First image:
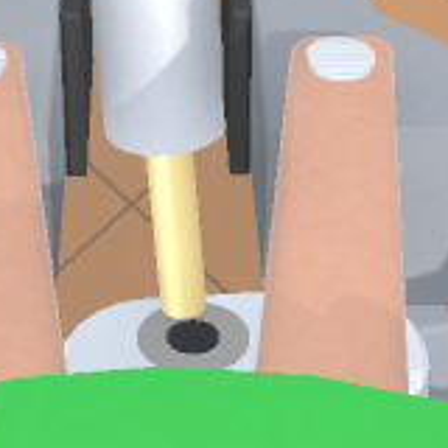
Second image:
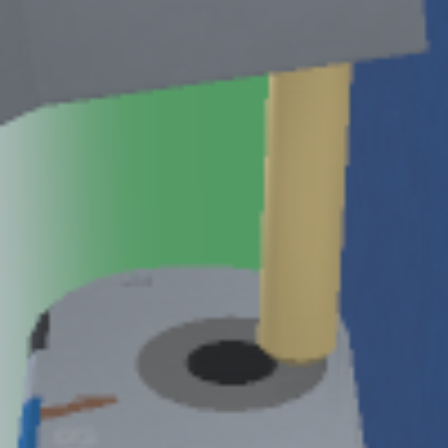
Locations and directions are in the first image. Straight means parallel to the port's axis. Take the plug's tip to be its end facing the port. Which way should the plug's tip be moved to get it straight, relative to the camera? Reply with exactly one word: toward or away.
away
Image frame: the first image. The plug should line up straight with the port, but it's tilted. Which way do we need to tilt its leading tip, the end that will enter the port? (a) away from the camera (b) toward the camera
a
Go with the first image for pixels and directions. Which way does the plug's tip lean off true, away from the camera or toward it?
Toward
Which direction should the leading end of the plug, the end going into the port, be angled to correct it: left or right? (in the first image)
left
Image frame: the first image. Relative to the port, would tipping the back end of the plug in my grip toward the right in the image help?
Yes
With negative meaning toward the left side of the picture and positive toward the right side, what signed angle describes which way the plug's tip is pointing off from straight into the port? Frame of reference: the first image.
+4°
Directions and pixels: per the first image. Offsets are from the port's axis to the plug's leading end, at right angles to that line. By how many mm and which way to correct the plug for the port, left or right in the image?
0.7 mm right
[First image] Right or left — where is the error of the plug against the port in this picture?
Left
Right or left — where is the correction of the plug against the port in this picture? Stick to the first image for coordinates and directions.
Right
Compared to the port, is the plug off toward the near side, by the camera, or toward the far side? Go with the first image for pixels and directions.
Toward the far side, 3.3 mm.
